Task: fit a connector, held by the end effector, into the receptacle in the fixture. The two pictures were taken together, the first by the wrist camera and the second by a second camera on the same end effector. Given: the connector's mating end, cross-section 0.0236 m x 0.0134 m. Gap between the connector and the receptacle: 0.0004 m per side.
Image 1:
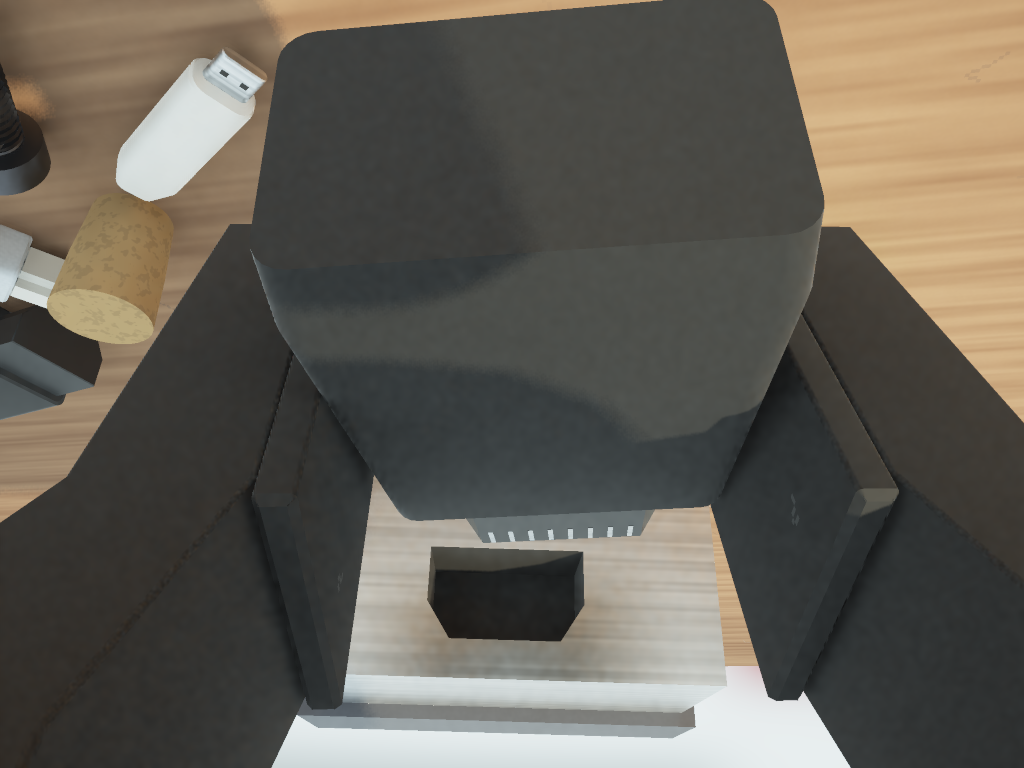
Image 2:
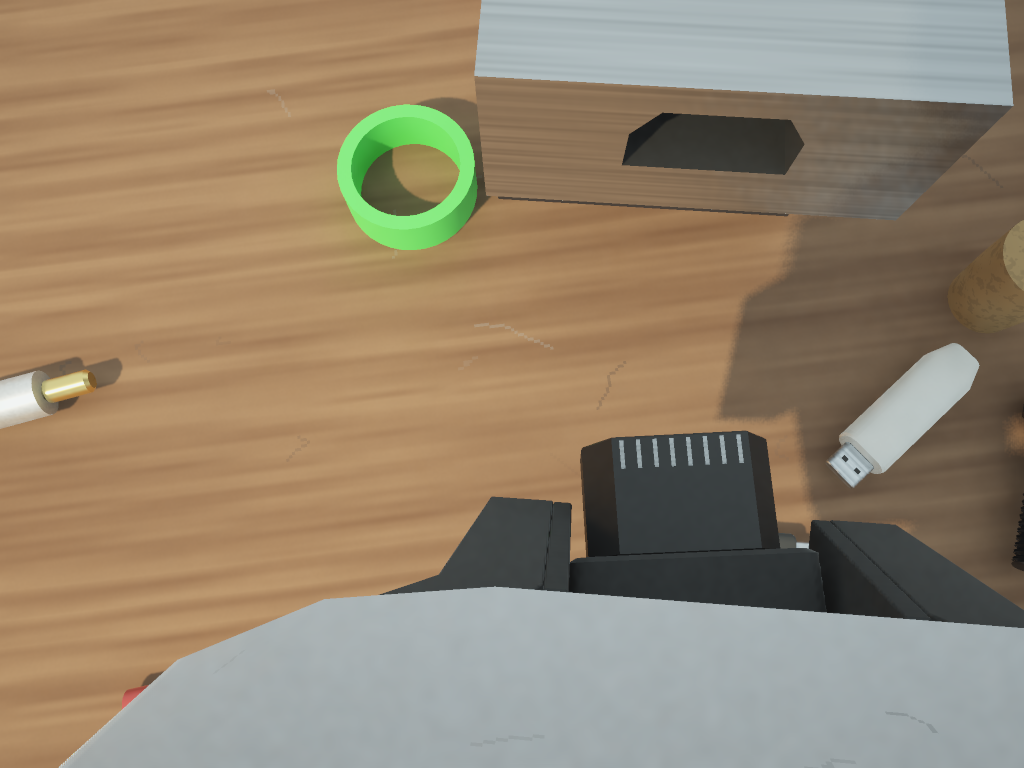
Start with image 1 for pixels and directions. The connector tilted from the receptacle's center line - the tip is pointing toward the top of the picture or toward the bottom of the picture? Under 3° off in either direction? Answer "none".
none
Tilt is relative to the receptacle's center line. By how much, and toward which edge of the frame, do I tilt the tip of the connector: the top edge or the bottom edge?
1.8° toward the bottom edge
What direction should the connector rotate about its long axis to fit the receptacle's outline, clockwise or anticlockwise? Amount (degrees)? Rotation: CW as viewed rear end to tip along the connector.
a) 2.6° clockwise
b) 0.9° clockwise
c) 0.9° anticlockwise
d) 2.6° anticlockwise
a
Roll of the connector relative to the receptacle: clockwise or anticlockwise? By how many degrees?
2.6° anticlockwise
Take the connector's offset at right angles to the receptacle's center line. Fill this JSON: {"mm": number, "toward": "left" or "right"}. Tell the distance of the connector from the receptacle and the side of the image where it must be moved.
{"mm": 4.6, "toward": "left"}
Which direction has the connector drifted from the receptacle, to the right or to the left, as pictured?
It has drifted to the right.
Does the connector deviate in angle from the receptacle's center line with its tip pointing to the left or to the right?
right
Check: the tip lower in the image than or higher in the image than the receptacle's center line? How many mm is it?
1.3 mm higher
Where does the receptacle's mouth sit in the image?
(506, 593)
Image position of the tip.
(558, 480)
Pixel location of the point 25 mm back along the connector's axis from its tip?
(548, 371)
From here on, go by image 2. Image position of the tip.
(671, 444)
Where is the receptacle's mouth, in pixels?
(714, 144)
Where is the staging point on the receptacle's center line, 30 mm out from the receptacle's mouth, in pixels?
(710, 348)
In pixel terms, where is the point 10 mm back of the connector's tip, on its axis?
(679, 521)
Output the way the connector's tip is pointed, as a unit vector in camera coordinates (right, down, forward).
[-0.04, -0.96, 0.27]
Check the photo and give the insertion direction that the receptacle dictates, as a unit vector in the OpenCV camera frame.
[0.07, -0.97, 0.23]
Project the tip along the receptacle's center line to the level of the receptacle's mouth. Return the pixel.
(679, 148)
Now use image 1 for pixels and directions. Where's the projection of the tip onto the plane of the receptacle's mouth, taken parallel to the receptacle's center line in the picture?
(535, 585)
